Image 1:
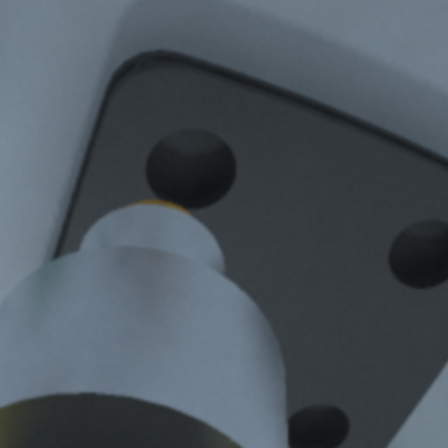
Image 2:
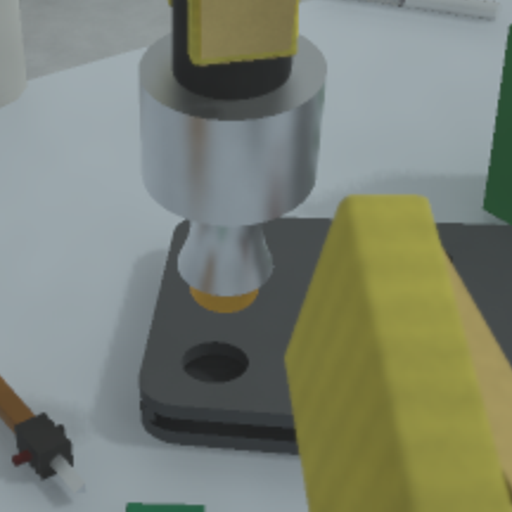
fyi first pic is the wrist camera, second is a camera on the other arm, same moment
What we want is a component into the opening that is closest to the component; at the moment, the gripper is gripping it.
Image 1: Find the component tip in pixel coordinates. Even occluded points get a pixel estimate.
[155, 243]
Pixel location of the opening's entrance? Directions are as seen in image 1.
[191, 170]
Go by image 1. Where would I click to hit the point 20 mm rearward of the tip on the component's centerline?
[144, 308]
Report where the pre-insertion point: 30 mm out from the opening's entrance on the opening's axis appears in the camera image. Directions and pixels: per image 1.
[213, 243]
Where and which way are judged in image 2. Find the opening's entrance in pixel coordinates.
[214, 361]
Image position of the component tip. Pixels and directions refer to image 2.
[224, 290]
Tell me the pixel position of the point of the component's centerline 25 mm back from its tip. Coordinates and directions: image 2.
[226, 211]
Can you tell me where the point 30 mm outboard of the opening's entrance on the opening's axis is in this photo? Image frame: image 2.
[214, 267]
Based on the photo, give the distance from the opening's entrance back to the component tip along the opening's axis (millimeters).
29.4 mm
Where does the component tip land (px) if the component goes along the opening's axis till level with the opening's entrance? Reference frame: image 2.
[224, 383]
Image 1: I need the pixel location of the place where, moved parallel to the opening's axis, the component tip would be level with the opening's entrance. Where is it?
[142, 172]
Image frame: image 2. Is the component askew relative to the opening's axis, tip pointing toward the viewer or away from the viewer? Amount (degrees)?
away, 9.0°
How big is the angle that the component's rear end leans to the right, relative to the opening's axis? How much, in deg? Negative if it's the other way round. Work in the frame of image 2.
+1.4
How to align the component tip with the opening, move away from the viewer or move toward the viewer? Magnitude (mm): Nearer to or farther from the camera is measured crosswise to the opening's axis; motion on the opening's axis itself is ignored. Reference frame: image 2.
away, 9.0 mm
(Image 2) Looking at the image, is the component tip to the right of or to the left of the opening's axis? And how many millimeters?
right, 2.4 mm
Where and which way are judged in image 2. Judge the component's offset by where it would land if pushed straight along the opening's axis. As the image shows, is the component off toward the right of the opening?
Yes
